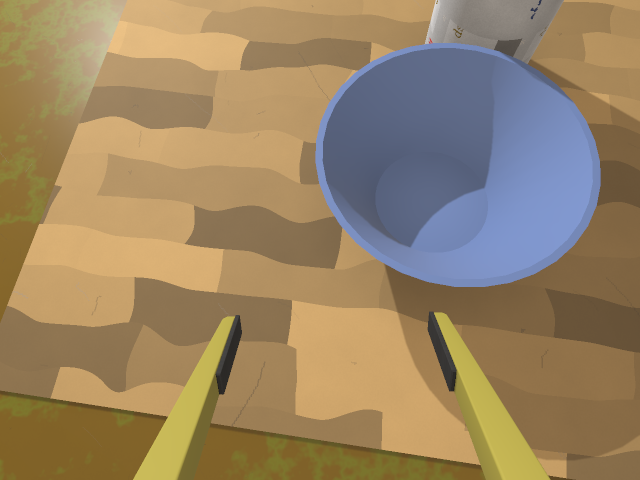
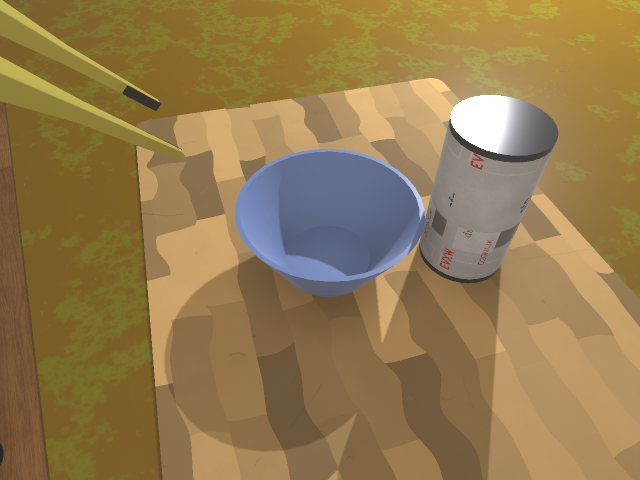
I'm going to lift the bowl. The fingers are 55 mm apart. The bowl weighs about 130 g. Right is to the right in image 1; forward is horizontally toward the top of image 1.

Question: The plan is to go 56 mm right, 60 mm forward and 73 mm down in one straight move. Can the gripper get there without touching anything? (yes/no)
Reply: no
